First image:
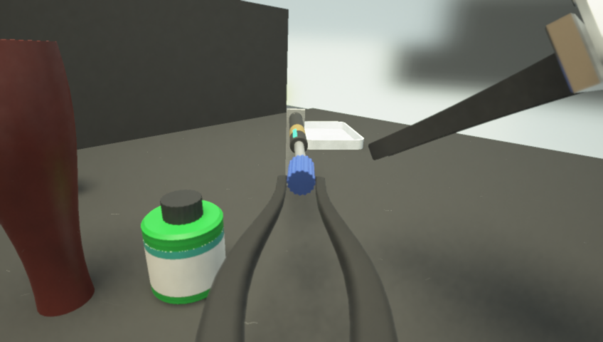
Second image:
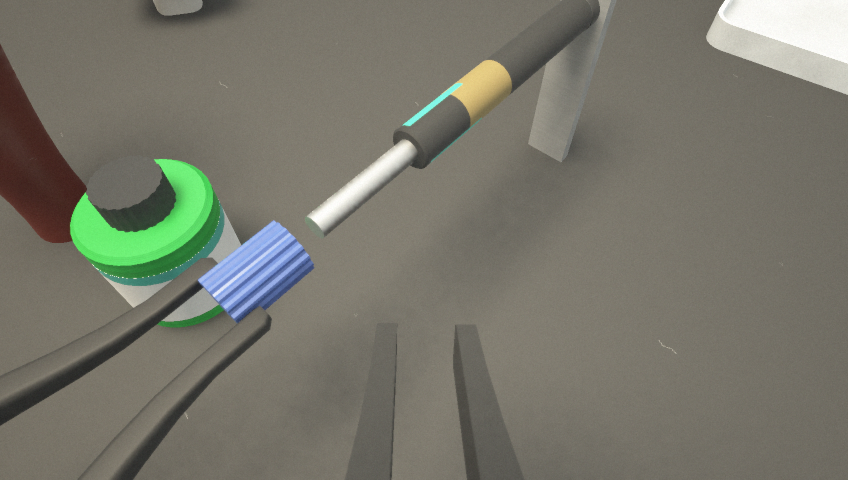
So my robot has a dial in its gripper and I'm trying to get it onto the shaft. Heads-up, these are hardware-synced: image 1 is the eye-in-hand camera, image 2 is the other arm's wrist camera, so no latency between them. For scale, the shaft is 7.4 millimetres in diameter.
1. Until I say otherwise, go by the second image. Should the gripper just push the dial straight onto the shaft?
Not yet. Swing the dial's back end 4.8 degrees toward the camera, pivoting on its leading end. Then slide it straight on.
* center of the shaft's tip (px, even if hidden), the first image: (300, 162)
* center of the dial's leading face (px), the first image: (301, 166)
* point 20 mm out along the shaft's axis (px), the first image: (302, 173)
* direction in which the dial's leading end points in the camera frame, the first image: [0.01, -0.42, 0.91]
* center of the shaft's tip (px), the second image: (314, 227)
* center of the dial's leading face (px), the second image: (293, 245)
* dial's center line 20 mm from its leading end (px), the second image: (230, 296)
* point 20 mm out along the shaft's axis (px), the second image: (255, 276)
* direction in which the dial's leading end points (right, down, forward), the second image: [0.68, -0.64, 0.36]
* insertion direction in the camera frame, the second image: [0.65, -0.62, 0.44]
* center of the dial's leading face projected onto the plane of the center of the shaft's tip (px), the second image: (314, 227)
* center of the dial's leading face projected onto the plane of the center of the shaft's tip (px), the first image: (300, 162)
